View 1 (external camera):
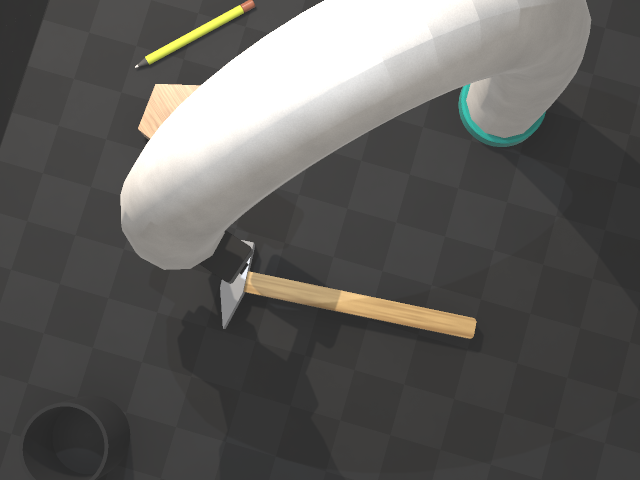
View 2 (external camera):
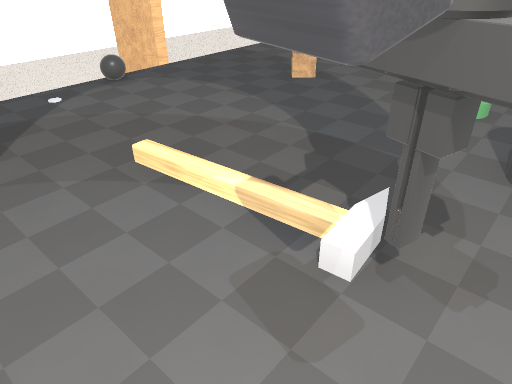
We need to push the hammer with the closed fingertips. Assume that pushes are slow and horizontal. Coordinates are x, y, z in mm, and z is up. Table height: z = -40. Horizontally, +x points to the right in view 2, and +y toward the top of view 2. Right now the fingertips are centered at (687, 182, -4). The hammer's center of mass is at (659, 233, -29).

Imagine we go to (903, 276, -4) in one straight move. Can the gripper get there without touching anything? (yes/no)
no
